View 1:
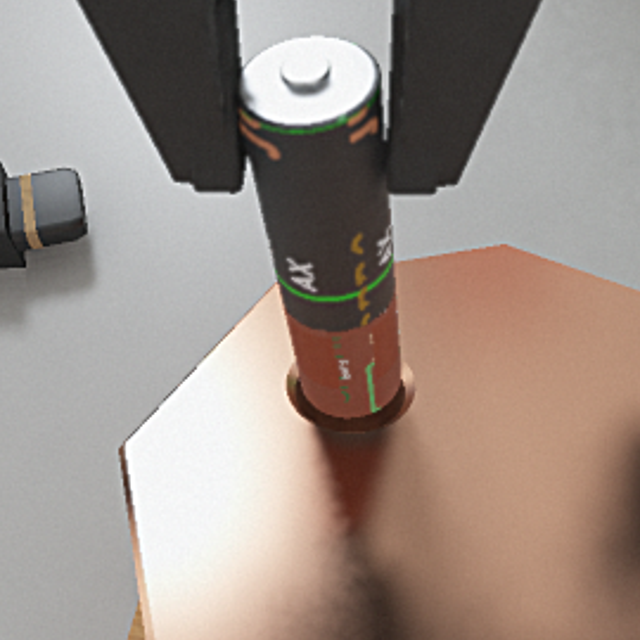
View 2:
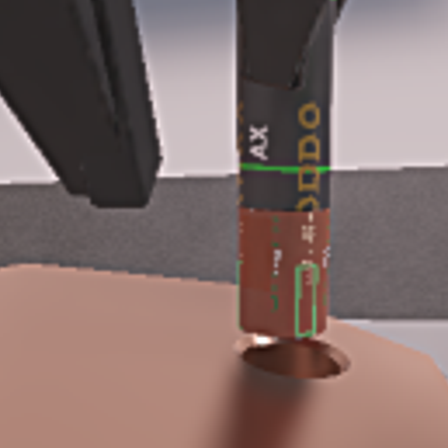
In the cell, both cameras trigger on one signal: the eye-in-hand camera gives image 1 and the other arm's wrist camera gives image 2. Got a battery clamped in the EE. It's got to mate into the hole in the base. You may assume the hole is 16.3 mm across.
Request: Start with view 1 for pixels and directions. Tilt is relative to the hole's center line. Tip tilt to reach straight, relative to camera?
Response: 8° toward the camera.

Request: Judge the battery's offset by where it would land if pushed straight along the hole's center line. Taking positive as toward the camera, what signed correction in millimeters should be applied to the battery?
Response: -2 mm

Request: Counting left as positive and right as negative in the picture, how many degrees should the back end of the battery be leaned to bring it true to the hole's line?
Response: -7°

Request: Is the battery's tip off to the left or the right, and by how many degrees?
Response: The right, 7°

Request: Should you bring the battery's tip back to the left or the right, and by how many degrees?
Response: The left, 7°
